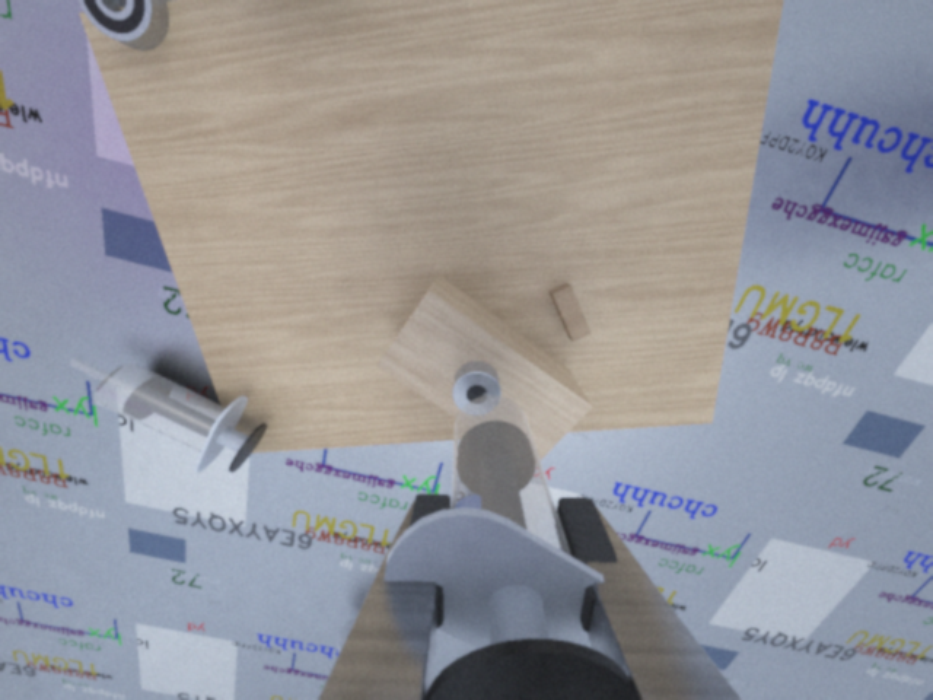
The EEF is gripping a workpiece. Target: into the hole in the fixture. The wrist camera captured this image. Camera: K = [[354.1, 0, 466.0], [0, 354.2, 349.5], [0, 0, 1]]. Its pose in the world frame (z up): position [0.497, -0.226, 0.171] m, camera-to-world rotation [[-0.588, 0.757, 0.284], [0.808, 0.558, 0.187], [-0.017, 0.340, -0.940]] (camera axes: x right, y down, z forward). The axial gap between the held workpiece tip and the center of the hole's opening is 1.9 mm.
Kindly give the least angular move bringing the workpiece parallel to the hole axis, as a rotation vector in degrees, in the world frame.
[1, 1, 0]
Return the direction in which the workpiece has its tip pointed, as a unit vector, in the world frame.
[0.01, -0.02, -1.00]
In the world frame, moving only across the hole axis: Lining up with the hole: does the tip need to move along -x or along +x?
+x
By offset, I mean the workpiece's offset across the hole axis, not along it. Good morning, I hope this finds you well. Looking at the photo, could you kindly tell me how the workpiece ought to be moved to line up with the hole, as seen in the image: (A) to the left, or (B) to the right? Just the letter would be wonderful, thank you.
A
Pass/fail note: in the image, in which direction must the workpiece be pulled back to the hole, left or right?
Left
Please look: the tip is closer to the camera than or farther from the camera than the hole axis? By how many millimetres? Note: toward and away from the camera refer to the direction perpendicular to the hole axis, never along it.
farther, 0.3 mm
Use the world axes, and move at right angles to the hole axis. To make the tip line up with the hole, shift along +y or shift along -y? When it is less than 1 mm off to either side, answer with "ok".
-y
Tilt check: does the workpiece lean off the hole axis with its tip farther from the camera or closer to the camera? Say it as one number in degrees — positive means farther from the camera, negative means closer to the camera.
-0.1
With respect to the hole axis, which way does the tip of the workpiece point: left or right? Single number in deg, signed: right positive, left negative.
-1.4
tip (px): (487, 397)
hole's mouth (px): (476, 394)
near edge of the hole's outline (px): (476, 384)
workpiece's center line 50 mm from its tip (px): (500, 495)
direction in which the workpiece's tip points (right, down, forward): [-0.01, -0.34, 0.94]
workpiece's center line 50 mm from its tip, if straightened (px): (495, 495)
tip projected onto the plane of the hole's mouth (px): (486, 394)
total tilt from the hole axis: 1.4 degrees
